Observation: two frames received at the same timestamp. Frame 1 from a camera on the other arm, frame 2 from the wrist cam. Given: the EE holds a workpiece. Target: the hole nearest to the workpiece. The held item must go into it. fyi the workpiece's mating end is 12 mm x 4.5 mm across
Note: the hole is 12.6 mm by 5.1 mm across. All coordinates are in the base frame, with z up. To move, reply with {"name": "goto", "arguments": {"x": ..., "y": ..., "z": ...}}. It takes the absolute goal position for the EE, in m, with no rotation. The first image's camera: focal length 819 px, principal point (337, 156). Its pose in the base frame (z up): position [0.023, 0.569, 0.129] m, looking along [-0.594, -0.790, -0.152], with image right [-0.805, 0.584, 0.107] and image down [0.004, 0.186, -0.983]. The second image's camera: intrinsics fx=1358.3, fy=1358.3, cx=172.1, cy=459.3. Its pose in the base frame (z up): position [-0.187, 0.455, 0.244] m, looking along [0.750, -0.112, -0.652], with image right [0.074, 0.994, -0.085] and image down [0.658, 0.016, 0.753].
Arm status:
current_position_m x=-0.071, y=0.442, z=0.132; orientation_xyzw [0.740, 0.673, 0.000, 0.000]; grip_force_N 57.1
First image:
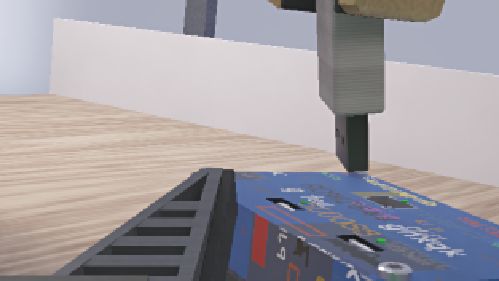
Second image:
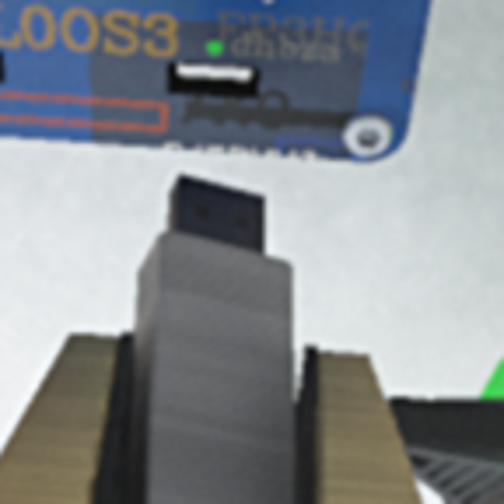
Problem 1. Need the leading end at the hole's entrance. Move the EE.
{"name": "goto", "arguments": {"x": -0.076, "y": 0.441, "z": 0.115}}
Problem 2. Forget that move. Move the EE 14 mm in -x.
{"name": "goto", "arguments": {"x": -0.085, "y": 0.442, "z": 0.132}}
